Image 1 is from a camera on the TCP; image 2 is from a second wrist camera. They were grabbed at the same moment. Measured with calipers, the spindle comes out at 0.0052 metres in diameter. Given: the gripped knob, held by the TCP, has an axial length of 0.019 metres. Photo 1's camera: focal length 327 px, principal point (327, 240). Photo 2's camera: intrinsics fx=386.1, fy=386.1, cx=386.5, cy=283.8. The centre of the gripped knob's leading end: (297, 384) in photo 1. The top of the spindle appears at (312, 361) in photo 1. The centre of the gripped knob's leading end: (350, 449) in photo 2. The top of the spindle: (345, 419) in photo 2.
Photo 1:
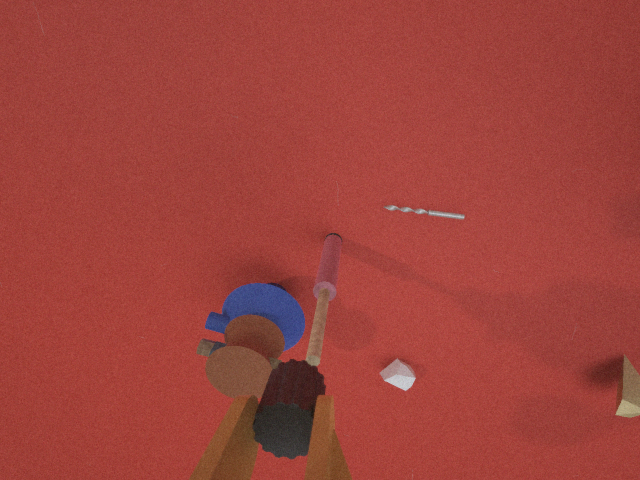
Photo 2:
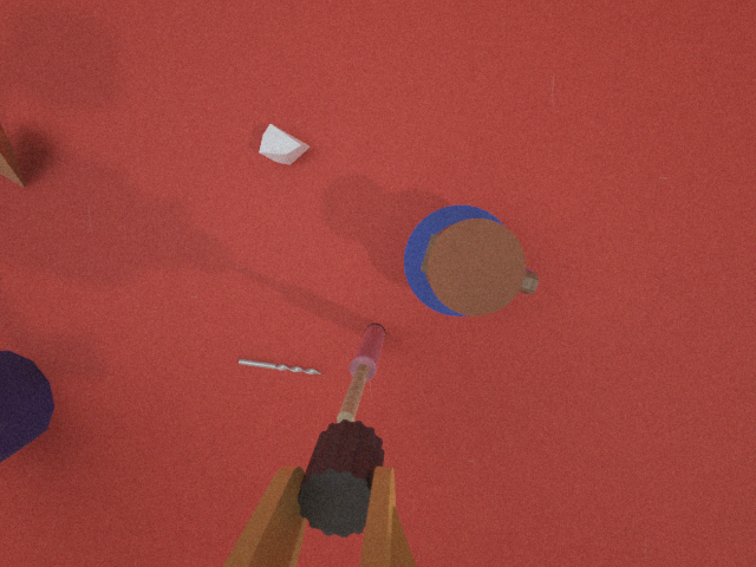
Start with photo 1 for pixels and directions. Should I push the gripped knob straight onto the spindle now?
No. Tilt the gripped knob's back end 8° further from the camera, pivoting on its leading end. Shift the gripped knob 0.0037 m to the right and 0.0014 m further from the camera. Then push it straight on.
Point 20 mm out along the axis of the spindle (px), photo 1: (304, 408)
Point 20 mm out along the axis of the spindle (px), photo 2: (332, 456)
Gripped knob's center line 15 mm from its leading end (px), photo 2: (340, 492)
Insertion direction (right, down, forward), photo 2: [0.05, -0.11, 0.99]
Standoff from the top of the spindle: 0.0127 m
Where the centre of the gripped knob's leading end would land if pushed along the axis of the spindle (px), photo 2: (356, 426)
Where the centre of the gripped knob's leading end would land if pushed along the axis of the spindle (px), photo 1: (303, 355)
